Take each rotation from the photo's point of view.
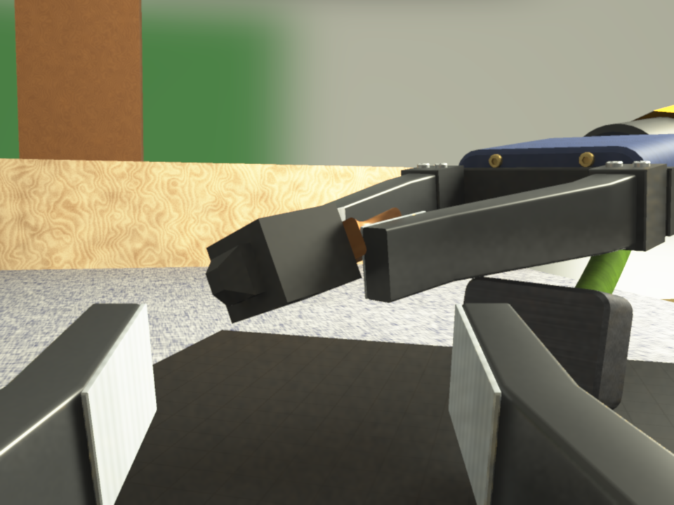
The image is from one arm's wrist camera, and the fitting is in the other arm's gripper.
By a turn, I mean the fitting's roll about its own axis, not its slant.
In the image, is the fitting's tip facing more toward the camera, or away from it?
Toward
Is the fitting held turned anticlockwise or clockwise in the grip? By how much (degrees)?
22° anticlockwise
